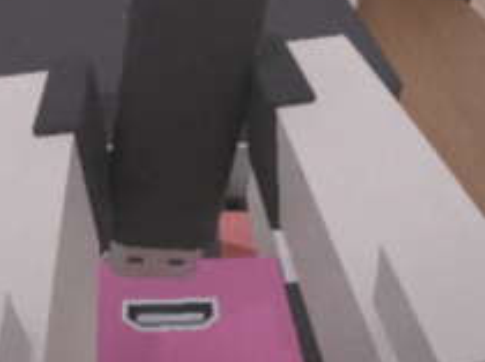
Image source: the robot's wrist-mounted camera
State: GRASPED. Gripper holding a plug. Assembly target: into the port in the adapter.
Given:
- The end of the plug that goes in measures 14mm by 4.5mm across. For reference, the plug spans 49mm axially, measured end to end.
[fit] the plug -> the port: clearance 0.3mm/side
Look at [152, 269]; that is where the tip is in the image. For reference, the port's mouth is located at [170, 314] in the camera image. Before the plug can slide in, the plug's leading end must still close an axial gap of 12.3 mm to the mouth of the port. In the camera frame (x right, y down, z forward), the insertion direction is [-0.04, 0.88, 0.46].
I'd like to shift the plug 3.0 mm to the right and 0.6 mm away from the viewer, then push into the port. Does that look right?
No. Tilt the plug's rear end 7 deg to the left, pivoting on its tip. Then make that move, and slide it straight in.
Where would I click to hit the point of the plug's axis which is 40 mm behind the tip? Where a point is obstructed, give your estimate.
[192, 36]
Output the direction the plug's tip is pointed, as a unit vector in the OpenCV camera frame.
[-0.16, 0.88, 0.44]
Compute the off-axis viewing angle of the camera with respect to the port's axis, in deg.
38 deg
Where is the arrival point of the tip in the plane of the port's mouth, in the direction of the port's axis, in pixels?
[152, 317]
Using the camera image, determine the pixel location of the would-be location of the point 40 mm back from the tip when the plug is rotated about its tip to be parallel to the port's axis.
[152, 35]
